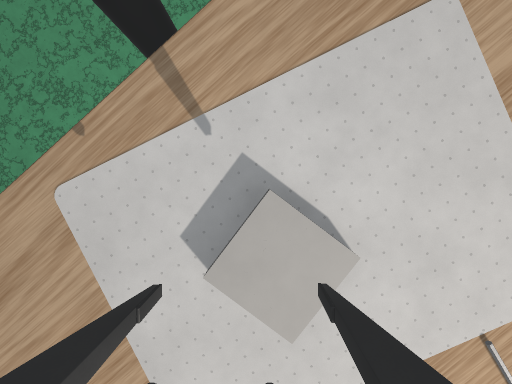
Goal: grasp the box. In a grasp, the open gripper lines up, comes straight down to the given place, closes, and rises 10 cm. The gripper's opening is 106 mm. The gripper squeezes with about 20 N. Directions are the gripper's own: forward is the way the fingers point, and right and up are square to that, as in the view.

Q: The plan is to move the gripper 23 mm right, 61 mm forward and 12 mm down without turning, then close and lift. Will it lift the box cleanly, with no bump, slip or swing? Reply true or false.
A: false

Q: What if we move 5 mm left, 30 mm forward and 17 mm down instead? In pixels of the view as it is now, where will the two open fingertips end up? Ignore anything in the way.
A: (171, 293) and (302, 293)

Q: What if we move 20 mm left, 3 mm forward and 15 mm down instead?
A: (136, 308) and (287, 308)

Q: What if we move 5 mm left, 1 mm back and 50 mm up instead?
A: (151, 217) and (309, 216)

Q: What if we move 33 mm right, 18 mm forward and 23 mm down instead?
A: (215, 308) and (356, 307)
